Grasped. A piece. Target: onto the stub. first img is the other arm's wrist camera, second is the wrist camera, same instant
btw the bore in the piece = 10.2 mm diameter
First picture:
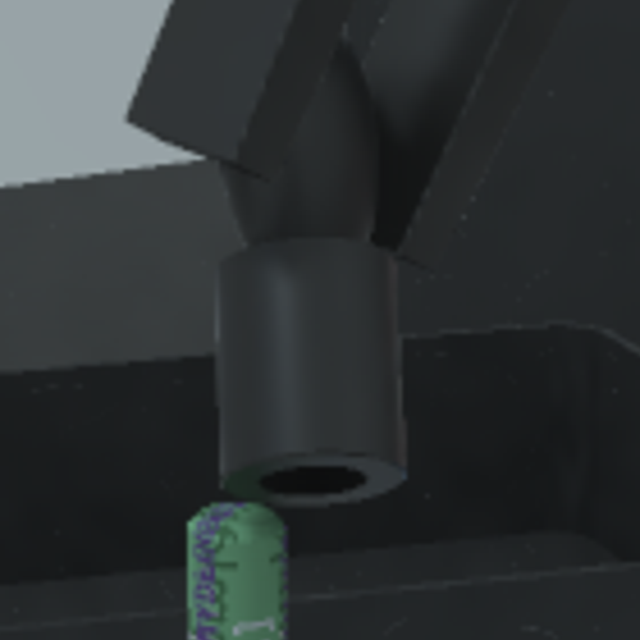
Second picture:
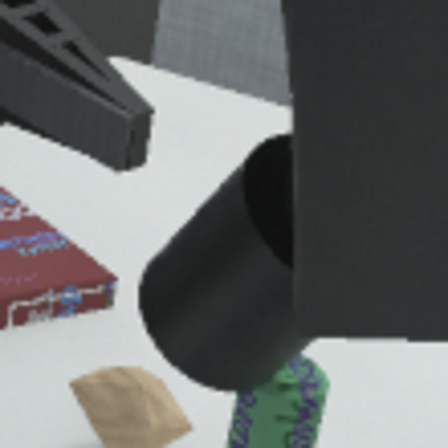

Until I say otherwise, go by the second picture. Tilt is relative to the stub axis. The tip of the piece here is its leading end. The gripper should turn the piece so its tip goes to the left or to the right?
So the tip goes to the right.
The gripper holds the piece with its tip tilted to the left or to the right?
The tip is tilted to the left.
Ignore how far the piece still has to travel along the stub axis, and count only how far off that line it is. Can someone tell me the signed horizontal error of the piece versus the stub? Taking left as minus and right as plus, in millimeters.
-8.6 mm
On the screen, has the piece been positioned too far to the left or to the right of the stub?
It has been positioned too far to the left.
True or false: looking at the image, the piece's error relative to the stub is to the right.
False
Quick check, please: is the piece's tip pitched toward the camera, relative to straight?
No
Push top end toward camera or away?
away
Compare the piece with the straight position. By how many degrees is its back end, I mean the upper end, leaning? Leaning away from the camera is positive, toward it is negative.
-24.8°
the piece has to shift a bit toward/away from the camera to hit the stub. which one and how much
away, 1.7 mm
